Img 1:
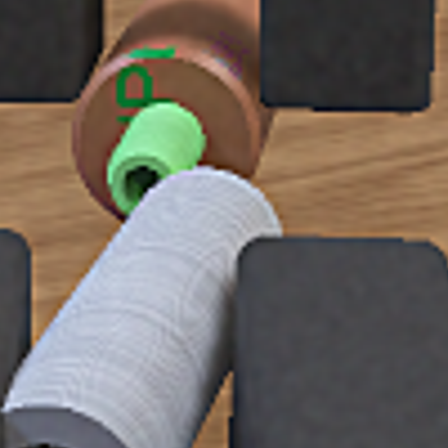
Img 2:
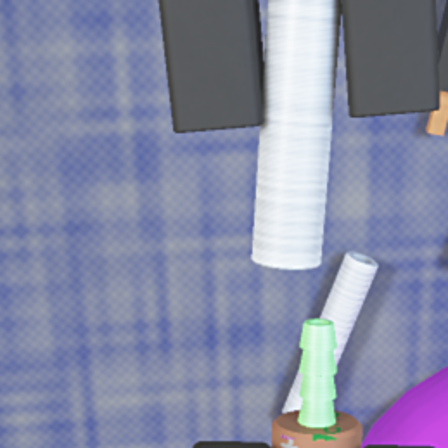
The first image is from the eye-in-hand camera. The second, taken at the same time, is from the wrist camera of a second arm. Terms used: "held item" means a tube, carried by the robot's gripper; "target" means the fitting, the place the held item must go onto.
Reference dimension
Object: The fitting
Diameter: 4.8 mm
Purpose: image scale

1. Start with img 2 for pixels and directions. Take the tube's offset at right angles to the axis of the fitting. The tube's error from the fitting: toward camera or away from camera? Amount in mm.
Away from camera, 1.7 mm.
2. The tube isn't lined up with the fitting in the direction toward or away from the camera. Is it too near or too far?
Too far
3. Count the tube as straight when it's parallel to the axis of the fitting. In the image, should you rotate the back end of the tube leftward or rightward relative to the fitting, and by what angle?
Leftward, 3°
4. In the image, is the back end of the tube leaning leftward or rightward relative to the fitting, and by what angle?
Rightward, 3°
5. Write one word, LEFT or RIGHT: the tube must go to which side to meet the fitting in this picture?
RIGHT
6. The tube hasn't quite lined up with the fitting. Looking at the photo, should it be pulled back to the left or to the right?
It should be pulled back to the right.
